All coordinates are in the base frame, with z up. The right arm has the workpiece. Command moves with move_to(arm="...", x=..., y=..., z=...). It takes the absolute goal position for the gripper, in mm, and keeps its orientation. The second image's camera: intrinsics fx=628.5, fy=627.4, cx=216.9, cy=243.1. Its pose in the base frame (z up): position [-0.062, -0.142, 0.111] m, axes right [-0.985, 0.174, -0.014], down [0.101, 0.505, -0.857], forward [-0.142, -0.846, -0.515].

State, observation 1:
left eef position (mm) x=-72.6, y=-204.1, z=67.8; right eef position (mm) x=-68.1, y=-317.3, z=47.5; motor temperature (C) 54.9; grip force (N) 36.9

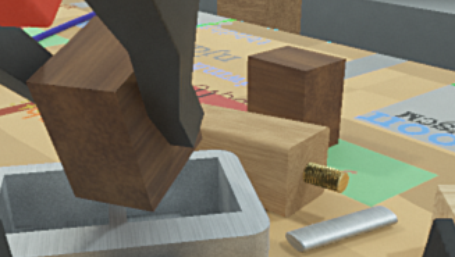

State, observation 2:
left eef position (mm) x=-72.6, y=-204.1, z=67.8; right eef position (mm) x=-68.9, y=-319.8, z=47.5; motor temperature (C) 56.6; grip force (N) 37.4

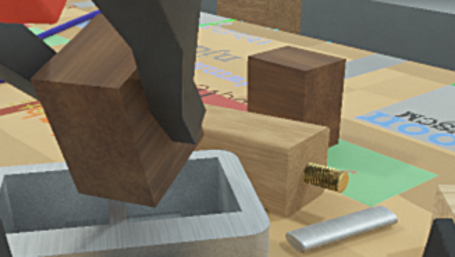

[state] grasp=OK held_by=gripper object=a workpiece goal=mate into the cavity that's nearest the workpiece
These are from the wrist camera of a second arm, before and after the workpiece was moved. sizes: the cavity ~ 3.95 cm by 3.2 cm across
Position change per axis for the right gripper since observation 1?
x=-0.8, y=-2.5, z=0.0
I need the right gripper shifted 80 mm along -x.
move_to(arm="right", x=-148.9, y=-319.8, z=47.5)
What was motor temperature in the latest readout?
56.6 C
